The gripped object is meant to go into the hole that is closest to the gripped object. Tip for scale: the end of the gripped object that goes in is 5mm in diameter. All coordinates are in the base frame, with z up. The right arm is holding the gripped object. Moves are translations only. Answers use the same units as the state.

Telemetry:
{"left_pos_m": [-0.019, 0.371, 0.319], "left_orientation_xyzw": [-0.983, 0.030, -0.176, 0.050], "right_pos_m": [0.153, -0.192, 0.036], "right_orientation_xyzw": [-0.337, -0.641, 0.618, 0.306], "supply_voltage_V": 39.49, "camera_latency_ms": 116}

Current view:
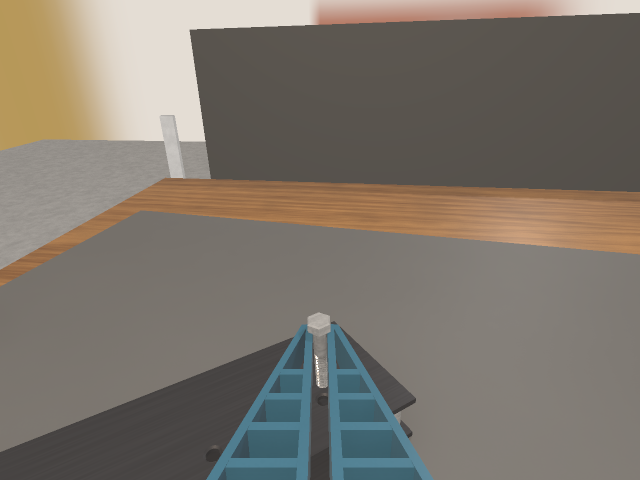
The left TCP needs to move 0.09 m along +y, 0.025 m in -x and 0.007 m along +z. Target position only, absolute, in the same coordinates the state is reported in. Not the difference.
[-0.044, 0.461, 0.326]
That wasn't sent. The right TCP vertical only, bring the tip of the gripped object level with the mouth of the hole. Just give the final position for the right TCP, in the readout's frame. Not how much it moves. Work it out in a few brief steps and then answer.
Now at [0.153, -0.192, 0.036]
Move by [0.000, 0.000, -0.012]
x: 0.153 + 0.000 = 0.153
y: -0.192 + 0.000 = -0.192
z: 0.036 - 0.012 = 0.024
=> [0.153, -0.192, 0.024]
